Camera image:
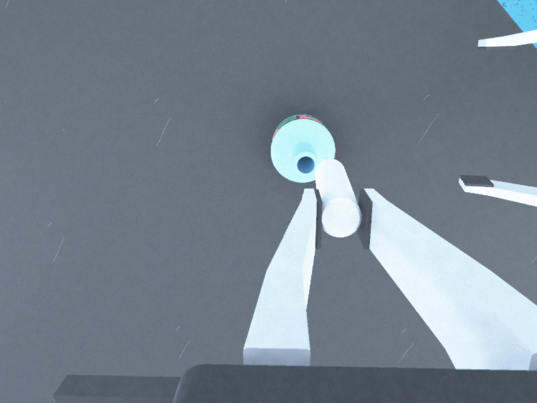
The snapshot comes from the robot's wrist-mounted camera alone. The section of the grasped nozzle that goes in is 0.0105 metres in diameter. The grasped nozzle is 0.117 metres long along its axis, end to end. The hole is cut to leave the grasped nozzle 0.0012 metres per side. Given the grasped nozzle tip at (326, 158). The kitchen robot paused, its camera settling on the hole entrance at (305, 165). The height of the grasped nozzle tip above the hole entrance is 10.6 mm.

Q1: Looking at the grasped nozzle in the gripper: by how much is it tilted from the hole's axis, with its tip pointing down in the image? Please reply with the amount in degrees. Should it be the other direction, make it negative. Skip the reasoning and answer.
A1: 0
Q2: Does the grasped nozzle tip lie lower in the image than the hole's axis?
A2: No
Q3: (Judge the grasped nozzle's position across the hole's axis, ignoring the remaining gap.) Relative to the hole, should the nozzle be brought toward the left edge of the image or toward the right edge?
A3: It should be brought toward the left edge.
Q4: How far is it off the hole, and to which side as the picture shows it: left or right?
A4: 13.4 mm to the right
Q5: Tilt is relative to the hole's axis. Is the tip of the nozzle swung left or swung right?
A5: It's swung right.
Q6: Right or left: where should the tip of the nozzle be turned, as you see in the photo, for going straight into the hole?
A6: left
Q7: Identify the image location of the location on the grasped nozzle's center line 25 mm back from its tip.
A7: (328, 166)
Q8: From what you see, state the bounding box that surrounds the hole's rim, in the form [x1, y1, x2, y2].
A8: [296, 156, 314, 173]
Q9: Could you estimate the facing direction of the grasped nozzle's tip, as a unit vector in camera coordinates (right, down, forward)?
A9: [0.09, -0.29, 0.95]
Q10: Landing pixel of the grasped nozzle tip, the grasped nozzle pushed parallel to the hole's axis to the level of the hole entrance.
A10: (325, 155)
